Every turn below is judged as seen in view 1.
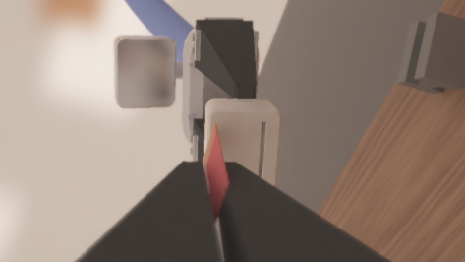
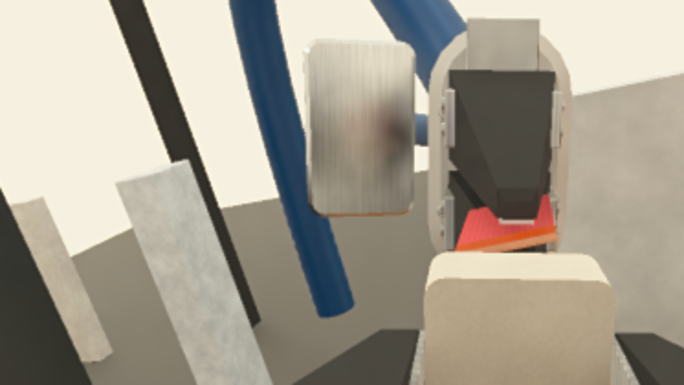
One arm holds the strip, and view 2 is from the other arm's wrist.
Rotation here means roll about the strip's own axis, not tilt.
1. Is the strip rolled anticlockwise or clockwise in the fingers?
clockwise
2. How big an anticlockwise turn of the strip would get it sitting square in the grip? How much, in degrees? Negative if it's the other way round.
14
